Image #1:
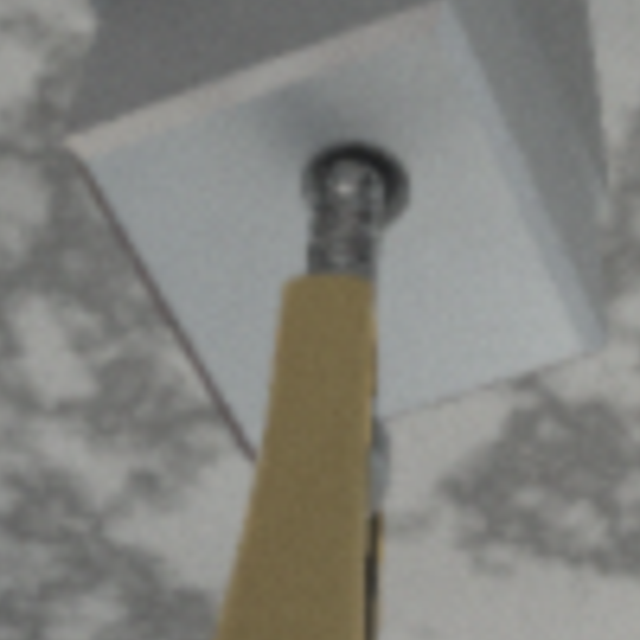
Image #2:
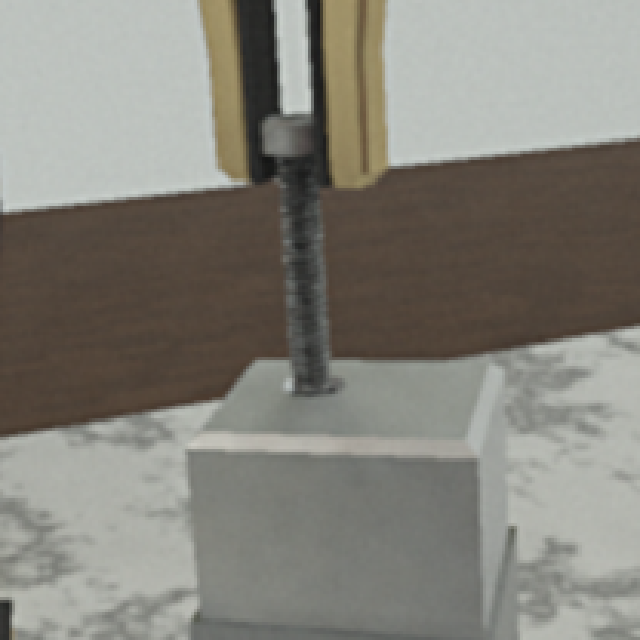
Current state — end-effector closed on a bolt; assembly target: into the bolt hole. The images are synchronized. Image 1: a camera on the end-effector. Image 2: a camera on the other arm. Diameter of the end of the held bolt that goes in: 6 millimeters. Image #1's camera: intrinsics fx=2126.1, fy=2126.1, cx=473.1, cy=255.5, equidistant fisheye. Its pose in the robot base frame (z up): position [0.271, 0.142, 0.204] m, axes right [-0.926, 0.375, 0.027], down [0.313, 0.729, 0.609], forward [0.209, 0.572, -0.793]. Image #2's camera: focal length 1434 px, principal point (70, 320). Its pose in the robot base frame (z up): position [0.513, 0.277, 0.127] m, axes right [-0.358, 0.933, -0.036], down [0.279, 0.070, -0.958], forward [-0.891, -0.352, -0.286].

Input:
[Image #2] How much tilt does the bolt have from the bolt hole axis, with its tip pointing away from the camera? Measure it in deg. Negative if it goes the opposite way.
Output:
0
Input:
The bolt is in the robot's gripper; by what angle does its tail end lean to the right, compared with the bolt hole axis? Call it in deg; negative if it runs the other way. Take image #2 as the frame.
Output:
0
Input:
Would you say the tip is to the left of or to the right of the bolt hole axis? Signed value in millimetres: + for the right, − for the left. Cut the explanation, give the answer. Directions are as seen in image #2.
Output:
-0.3
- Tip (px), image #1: (349, 189)
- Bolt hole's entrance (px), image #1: (355, 188)
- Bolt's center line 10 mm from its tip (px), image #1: (343, 254)
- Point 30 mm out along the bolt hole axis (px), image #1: (336, 404)
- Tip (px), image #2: (311, 385)
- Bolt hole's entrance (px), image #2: (314, 385)
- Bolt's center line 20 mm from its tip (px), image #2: (303, 252)
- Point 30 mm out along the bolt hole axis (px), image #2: (301, 183)
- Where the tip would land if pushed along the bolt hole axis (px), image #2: (311, 386)
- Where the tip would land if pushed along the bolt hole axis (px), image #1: (349, 188)
